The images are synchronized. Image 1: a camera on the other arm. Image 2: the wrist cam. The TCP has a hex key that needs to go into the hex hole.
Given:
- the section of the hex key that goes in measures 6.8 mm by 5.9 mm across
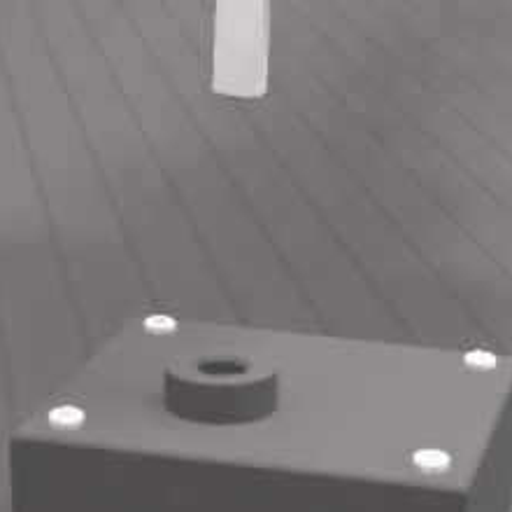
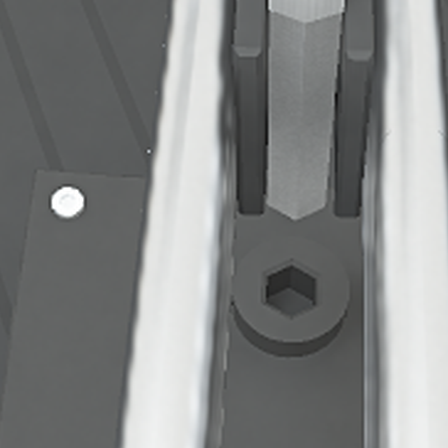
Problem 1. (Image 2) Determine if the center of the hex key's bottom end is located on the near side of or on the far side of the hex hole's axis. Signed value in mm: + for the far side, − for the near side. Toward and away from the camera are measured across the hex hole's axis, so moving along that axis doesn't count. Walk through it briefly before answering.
Image 2: tip at (296, 193), hex hole at (291, 288)
Image 1: tip at (239, 94), hex hole at (221, 365)
Let g be the gap along the axis, d the offset away from image 2's camera, and s the offset to the right in image 2
s ≈ -0.7 mm
In image 2 it looks 9.9 mm out along the axis: 0.4 g + 0.92 d = 9.9
In image 1 it looks 33.4 mm out along the axis: 0.94 g - 0.32 d + 0.12 s = 33.4
Solving: g = 34.2 mm, d = -4.1 mm
=> -4.1
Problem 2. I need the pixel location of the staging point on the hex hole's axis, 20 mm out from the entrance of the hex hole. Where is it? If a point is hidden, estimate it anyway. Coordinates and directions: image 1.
(222, 213)
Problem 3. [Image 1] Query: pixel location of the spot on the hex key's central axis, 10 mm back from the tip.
(243, 11)
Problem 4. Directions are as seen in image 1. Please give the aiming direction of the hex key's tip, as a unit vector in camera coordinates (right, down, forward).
[-0.09, 0.90, 0.43]
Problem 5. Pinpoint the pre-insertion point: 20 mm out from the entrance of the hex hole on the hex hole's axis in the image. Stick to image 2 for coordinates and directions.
(300, 219)
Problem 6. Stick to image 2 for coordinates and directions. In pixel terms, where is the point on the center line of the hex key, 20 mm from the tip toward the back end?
(301, 91)
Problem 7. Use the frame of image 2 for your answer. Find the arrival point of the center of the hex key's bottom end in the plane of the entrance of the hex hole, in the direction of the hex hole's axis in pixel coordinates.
(282, 316)
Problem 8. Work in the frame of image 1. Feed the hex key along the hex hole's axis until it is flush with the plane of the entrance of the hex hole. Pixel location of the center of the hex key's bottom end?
(237, 356)
